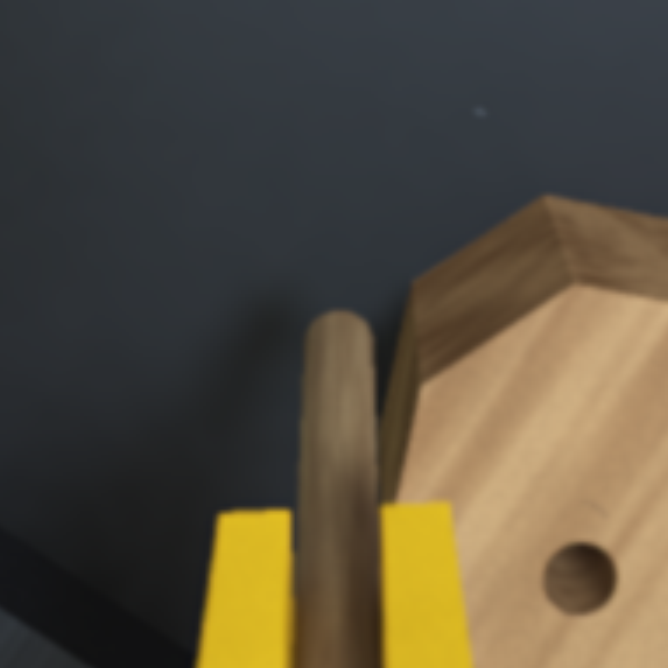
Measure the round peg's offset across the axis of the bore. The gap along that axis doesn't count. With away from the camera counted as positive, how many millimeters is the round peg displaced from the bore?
-28.1 mm
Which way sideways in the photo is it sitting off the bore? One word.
left
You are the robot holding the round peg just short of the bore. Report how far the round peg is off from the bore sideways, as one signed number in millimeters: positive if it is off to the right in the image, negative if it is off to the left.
-21.0 mm
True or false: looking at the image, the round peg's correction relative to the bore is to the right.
True
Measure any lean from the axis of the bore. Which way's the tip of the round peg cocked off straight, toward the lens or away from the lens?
Toward
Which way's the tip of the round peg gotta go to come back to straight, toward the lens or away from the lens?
Away
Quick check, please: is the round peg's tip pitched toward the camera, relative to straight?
Yes
